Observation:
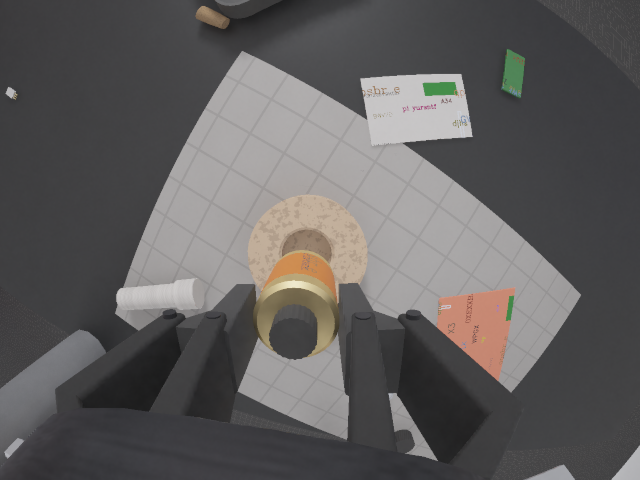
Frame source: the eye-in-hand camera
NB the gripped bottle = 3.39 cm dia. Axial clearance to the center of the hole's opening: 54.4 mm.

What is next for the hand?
It's lined up and straight, so slide it straight in.
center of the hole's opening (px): [306, 255]
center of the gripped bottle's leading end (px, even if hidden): [302, 279]
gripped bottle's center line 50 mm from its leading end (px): [296, 320]
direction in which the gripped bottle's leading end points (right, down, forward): [0.00, -0.20, 0.98]
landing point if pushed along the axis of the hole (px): [306, 255]
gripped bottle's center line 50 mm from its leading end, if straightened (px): [295, 320]
